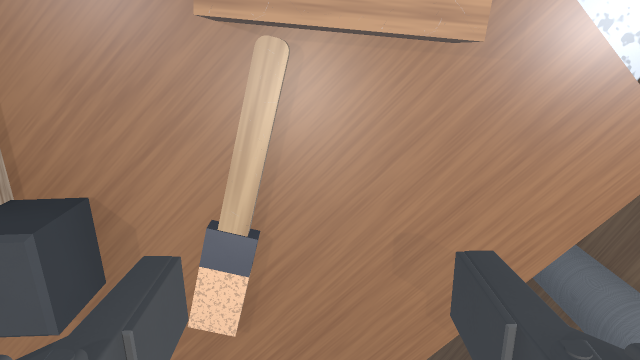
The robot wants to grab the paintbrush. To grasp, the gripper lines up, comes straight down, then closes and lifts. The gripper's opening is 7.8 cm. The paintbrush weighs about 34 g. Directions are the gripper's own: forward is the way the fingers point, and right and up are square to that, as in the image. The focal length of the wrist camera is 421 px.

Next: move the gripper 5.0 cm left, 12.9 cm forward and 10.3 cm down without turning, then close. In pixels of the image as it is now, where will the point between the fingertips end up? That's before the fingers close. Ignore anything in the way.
(244, 319)

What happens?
It's held firmly, and lifts cleanly.

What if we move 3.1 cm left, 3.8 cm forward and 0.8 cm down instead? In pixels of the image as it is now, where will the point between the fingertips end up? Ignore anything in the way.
(236, 252)

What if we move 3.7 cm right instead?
(447, 284)
